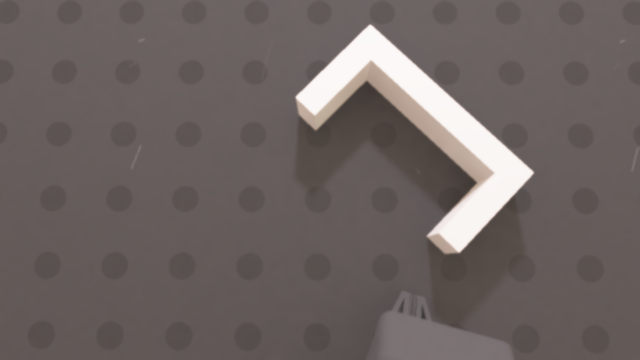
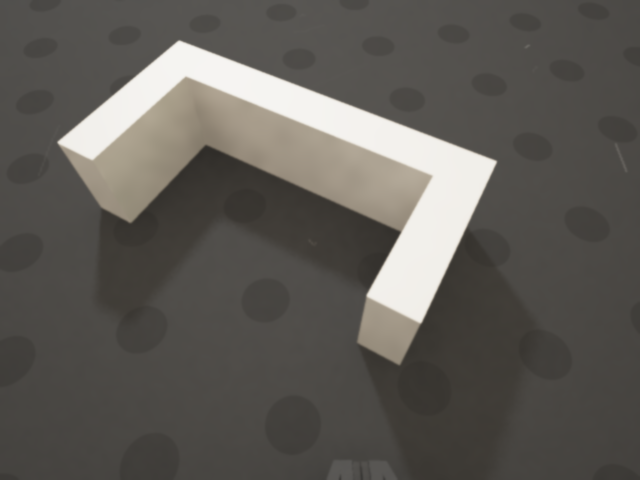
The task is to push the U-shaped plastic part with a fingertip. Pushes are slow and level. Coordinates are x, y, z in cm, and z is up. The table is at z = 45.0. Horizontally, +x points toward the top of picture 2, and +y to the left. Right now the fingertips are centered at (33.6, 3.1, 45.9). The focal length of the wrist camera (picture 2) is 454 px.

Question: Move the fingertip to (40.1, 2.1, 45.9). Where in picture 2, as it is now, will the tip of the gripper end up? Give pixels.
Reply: (381, 243)

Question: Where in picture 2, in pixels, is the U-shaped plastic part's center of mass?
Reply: (293, 167)

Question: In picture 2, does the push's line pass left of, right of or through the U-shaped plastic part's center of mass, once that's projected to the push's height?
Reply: Right of it

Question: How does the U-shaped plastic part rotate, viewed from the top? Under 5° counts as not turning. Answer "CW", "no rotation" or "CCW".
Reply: CCW

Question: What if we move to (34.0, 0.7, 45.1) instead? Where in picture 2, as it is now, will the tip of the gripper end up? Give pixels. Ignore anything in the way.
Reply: (447, 455)
